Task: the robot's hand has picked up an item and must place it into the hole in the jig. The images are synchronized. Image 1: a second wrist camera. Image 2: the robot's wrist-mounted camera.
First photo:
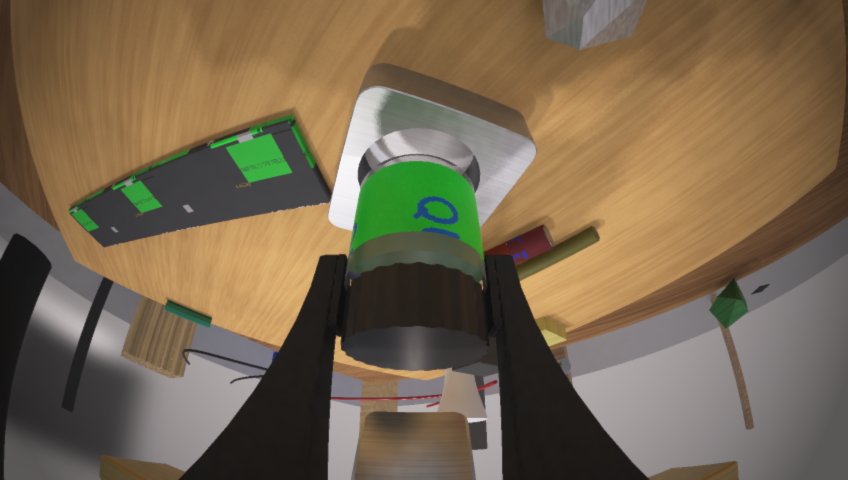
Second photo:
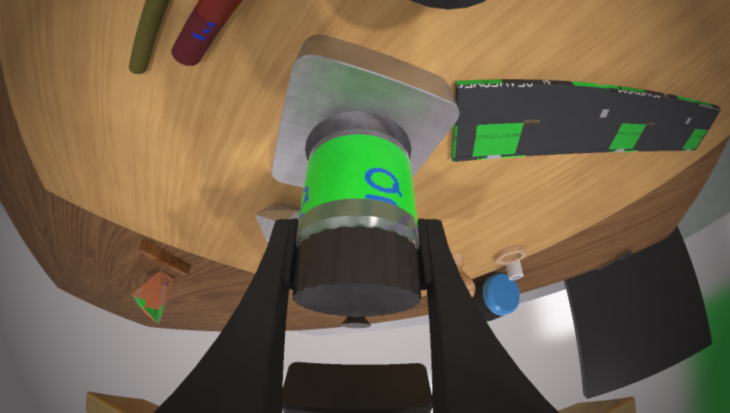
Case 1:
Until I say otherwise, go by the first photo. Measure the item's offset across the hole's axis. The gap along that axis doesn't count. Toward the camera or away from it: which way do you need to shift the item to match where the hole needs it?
Toward
